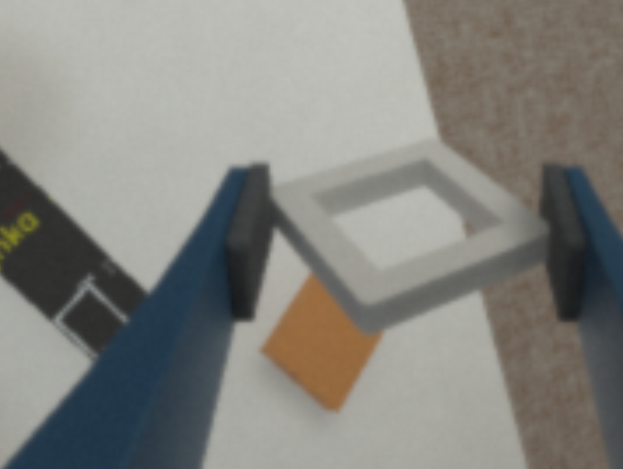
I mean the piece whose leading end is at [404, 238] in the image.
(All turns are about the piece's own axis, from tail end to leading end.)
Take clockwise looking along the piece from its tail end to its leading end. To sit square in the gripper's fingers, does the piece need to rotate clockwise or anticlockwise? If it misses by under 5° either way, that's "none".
Clockwise
